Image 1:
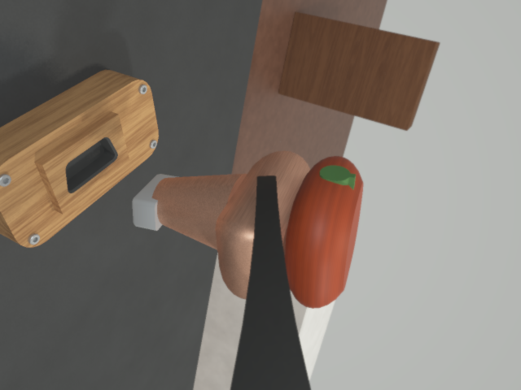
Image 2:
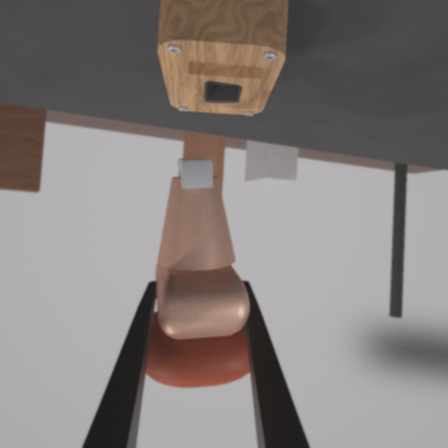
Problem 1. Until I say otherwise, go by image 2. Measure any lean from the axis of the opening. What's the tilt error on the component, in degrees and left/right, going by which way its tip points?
5° left

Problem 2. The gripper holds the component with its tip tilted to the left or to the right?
The tip is tilted to the left.

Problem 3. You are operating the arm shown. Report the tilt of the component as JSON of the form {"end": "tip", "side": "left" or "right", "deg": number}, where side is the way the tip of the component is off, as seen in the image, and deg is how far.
{"end": "tip", "side": "left", "deg": 5}

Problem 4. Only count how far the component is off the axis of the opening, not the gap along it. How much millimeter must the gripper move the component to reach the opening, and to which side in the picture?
9 mm to the right

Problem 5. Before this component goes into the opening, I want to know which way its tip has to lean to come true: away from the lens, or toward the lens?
Away from the lens

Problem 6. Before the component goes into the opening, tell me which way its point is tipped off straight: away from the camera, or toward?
Toward

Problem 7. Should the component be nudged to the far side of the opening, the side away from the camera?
No
